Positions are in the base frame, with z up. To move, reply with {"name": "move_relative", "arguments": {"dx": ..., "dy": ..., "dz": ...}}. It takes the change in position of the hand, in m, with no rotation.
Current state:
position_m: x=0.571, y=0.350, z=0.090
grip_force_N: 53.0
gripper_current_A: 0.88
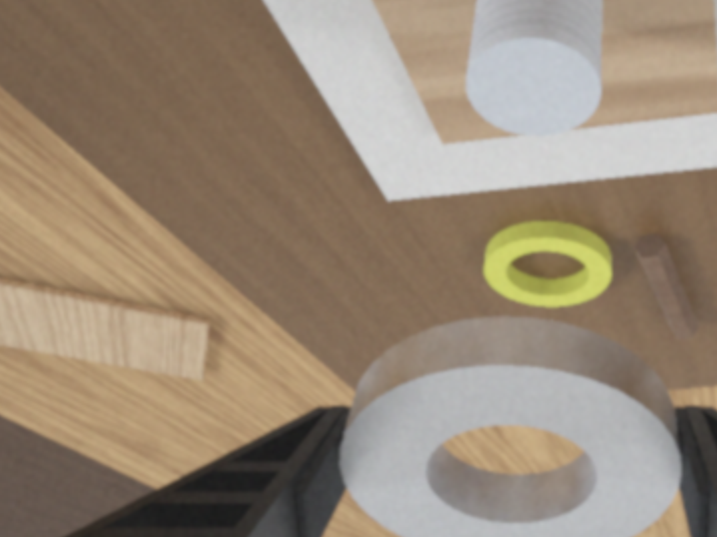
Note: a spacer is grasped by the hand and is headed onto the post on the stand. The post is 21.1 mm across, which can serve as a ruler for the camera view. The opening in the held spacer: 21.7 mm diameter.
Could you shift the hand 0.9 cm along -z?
{"name": "move_relative", "arguments": {"dx": 0.000, "dy": 0.000, "dz": -0.009}}
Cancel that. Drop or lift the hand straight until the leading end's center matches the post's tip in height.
{"name": "move_relative", "arguments": {"dx": 0.000, "dy": 0.000, "dz": -0.051}}
